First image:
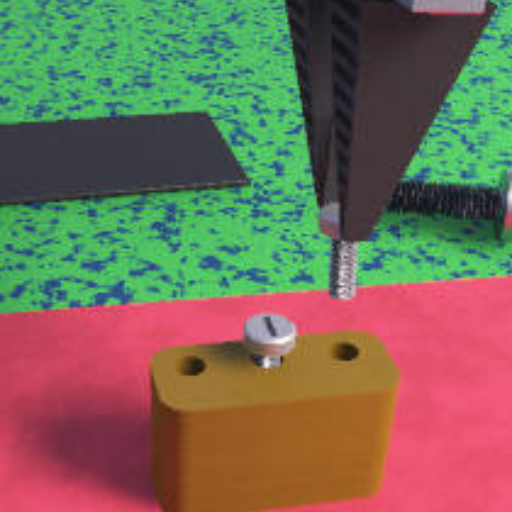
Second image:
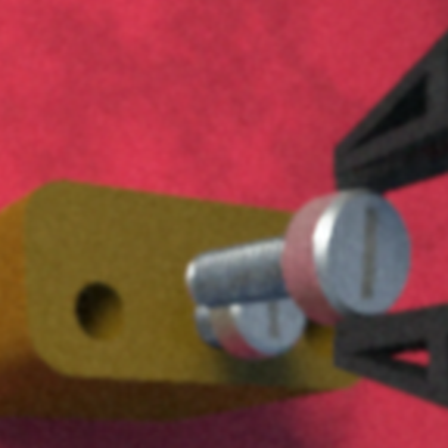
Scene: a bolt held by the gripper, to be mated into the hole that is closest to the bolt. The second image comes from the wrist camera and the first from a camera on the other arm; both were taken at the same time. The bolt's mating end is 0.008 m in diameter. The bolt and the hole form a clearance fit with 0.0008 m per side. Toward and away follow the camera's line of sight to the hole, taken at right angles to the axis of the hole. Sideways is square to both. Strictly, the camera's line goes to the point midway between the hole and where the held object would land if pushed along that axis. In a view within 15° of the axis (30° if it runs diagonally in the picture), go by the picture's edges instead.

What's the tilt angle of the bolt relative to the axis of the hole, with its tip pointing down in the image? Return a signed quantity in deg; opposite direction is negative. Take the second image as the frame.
-8
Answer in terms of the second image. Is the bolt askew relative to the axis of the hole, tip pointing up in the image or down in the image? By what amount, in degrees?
up, 8 deg
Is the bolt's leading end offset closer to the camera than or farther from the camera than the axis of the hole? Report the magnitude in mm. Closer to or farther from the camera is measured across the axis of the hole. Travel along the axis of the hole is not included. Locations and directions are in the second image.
farther, 2.5 mm
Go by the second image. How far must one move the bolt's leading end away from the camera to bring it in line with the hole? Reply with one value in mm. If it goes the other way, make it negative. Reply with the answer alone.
-2.5
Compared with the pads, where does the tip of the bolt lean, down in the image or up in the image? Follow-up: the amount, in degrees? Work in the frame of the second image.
up, 4 deg
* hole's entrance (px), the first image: (343, 351)
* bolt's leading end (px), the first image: (341, 294)
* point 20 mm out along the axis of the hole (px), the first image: (350, 294)
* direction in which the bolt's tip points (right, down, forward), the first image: [-0.02, 0.87, 0.50]
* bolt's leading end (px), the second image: (208, 280)
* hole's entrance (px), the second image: (100, 311)
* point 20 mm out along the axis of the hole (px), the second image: (191, 277)
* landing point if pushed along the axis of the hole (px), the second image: (115, 314)
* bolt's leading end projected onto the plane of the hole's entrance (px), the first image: (334, 351)
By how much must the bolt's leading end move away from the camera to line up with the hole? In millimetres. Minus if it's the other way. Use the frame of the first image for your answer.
0.7
